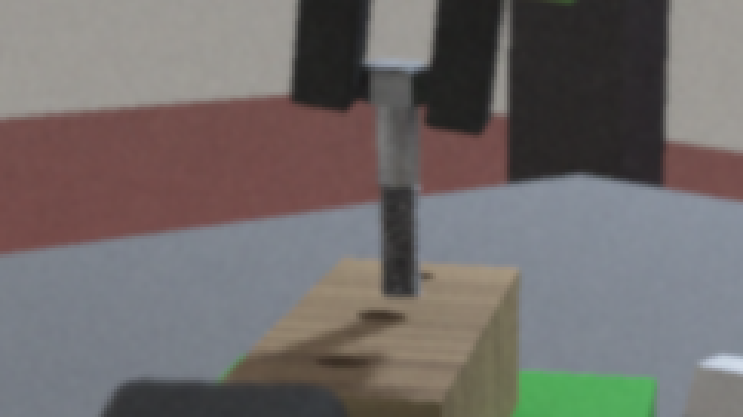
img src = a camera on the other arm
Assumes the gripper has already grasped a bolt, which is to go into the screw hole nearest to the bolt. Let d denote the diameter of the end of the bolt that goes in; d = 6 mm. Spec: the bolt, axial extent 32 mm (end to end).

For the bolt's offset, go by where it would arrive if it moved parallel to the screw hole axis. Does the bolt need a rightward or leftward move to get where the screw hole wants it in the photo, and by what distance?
Leftward, 2.8 mm

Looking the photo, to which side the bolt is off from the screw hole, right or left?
Right

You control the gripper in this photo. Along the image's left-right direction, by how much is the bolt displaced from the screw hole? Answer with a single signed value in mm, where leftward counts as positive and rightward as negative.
-2.8 mm
